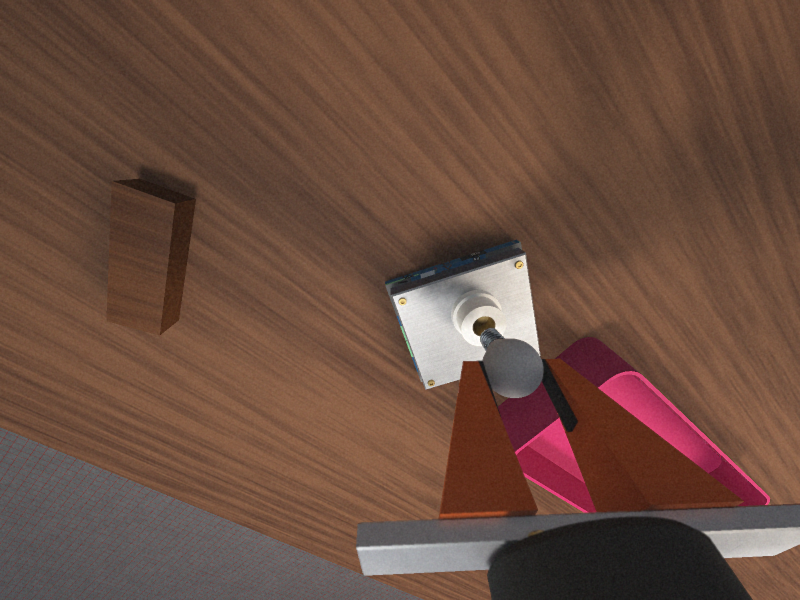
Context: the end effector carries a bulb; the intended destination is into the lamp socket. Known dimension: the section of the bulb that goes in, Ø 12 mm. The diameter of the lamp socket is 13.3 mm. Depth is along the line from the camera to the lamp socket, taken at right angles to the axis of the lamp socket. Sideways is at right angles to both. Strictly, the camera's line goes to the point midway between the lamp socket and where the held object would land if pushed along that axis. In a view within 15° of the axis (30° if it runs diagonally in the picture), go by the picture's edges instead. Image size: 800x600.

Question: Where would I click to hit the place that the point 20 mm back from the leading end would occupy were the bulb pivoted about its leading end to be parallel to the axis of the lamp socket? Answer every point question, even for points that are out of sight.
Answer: [503, 359]

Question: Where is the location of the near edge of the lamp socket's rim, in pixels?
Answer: [478, 318]

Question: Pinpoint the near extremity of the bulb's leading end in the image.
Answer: [485, 329]

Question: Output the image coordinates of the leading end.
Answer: [490, 337]

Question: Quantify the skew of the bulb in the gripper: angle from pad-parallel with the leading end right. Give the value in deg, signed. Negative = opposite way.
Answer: -4

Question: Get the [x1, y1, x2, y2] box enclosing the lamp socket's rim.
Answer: [472, 316, 495, 336]

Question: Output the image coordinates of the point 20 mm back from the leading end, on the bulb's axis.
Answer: [505, 358]

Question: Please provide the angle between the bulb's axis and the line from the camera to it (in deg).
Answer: 37

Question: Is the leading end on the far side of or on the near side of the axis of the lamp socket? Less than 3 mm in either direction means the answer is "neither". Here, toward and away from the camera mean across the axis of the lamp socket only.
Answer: neither

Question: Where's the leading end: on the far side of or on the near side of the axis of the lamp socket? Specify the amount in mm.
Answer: 0.1 mm to the far side

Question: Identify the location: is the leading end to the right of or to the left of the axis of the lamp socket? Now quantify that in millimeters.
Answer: 0.2 mm left

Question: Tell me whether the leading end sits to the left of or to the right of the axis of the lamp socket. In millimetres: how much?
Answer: 0.2 mm left

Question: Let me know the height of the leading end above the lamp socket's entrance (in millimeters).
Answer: 11.0

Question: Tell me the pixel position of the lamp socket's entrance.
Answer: [484, 326]

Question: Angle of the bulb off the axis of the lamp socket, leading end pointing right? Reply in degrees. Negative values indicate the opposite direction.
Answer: -2

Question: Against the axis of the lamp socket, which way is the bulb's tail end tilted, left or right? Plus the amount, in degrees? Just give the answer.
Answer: 2° right

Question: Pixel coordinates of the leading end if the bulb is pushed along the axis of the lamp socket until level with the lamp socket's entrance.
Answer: [483, 327]

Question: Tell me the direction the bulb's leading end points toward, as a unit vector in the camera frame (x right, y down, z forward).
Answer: [-0.11, -0.40, 0.91]
